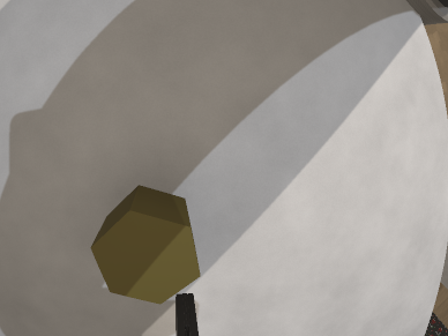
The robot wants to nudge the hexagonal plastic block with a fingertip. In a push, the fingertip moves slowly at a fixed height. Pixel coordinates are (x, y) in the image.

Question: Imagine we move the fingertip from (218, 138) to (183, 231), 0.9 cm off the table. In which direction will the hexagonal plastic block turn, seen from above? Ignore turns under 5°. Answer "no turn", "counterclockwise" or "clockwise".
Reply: clockwise
